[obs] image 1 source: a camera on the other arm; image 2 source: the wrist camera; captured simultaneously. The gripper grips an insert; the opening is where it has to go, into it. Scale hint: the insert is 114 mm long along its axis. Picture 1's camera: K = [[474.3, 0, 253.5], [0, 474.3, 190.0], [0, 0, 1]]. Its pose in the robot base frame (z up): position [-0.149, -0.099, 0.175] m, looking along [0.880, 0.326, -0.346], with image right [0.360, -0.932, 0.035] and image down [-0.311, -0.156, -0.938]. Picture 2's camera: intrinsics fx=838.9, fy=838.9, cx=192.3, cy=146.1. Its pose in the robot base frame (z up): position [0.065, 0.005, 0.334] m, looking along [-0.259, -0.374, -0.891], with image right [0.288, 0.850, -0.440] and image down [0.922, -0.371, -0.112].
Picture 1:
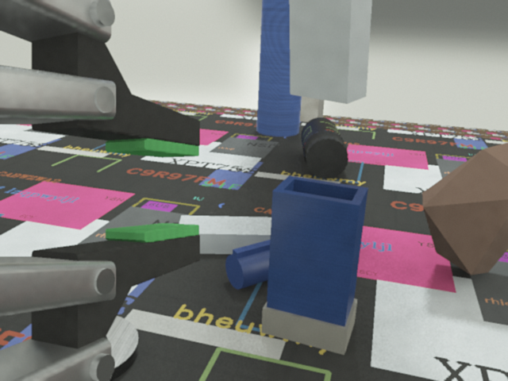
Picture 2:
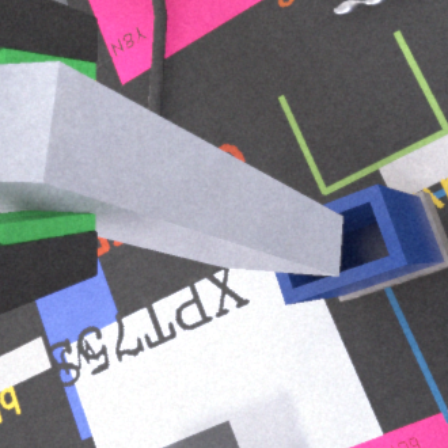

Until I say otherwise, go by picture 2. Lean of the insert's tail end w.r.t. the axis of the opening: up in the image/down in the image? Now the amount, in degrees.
Up, 6 degrees

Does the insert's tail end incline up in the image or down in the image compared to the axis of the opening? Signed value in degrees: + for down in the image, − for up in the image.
-6

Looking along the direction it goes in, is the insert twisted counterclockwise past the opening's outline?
No.

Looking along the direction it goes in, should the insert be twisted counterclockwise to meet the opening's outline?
Yes.

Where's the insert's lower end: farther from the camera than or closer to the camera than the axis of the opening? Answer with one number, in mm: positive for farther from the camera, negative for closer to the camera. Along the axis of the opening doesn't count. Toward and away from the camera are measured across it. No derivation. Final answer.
-0.9

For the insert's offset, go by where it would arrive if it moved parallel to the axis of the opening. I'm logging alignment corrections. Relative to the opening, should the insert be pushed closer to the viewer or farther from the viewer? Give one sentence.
It should be pushed farther from the viewer.

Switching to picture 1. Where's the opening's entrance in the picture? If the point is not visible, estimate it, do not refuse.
(321, 189)

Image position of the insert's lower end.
(327, 95)

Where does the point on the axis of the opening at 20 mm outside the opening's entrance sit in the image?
(325, 144)

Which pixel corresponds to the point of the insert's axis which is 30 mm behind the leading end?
(329, 16)

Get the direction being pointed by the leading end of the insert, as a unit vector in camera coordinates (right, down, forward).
[0.04, 0.91, 0.42]

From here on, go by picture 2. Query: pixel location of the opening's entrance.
(330, 245)

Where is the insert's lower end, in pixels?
(284, 243)

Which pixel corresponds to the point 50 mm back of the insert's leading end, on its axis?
(192, 209)

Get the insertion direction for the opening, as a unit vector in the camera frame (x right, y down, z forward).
[0.44, 0.11, 0.89]

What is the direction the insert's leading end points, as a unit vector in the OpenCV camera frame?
[0.43, 0.22, 0.87]

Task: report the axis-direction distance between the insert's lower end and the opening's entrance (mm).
40.1 mm

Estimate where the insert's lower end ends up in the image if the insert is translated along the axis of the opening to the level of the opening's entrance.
(334, 244)

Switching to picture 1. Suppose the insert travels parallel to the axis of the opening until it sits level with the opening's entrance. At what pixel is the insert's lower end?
(319, 189)

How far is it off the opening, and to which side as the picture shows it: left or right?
1.0 mm to the left
